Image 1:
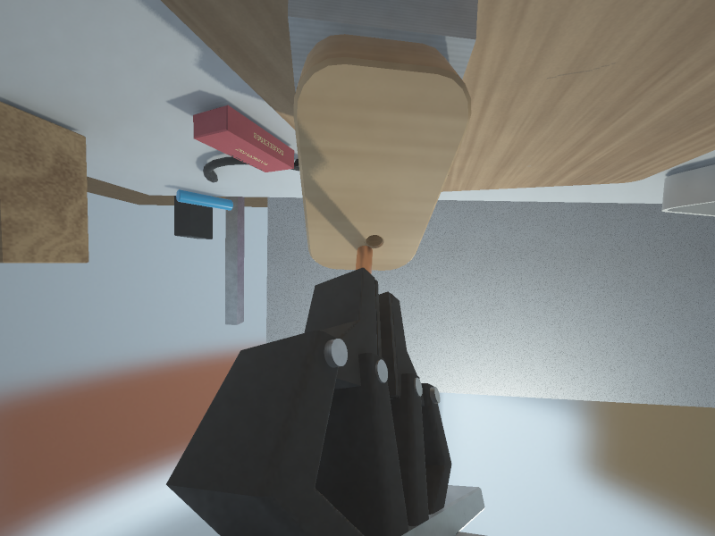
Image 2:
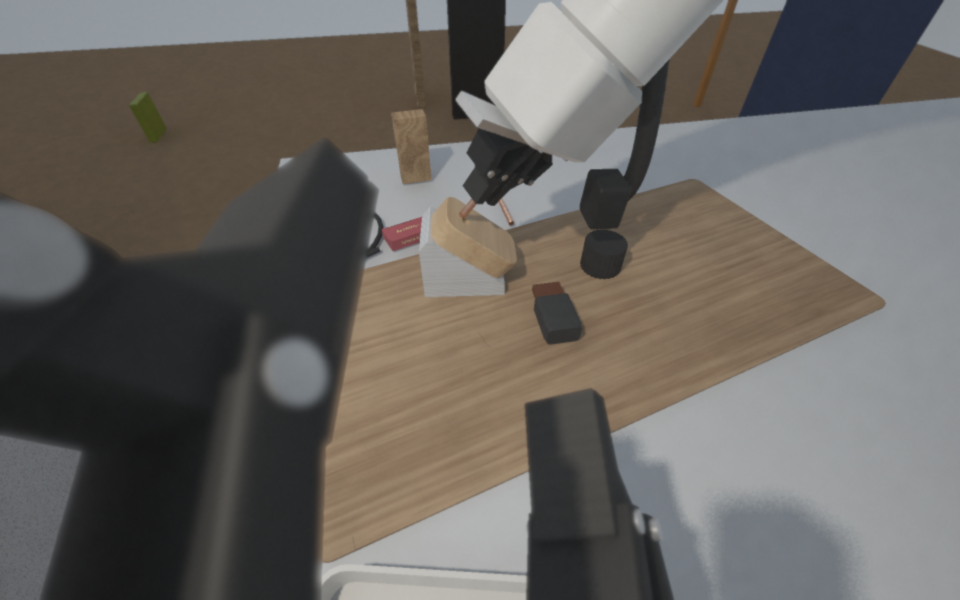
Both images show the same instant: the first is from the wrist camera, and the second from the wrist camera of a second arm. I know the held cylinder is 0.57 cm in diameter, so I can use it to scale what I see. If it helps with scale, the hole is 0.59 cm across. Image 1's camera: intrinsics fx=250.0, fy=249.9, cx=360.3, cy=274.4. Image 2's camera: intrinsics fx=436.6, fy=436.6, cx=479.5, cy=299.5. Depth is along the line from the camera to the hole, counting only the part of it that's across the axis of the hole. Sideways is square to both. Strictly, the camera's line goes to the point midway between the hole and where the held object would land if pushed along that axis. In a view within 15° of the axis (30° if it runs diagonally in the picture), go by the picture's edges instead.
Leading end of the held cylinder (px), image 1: [365, 250]
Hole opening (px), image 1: [374, 241]
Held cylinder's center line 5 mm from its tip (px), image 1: [364, 260]
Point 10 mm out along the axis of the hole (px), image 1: [376, 264]
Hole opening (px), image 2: [465, 221]
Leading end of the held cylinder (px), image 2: [461, 216]
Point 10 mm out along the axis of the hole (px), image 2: [474, 212]
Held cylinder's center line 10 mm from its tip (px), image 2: [470, 206]
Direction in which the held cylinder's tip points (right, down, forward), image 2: [-0.62, 0.64, 0.46]
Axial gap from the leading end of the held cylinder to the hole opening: 0.4 mm
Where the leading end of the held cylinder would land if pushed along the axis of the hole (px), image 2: [461, 216]
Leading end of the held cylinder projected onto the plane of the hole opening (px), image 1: [365, 249]
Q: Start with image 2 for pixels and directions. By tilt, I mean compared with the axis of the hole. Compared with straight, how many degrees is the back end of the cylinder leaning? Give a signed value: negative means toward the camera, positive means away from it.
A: +6°
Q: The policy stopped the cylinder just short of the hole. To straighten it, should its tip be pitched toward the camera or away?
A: Its tip should be pitched away from the camera.
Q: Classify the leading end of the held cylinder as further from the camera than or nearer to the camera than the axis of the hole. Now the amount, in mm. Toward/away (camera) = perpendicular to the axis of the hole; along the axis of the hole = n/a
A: 1.0 mm further
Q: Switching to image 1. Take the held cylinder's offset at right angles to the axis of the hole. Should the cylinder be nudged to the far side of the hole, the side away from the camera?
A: No
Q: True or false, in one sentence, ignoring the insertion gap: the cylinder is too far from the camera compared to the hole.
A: True, it is too far from the camera.
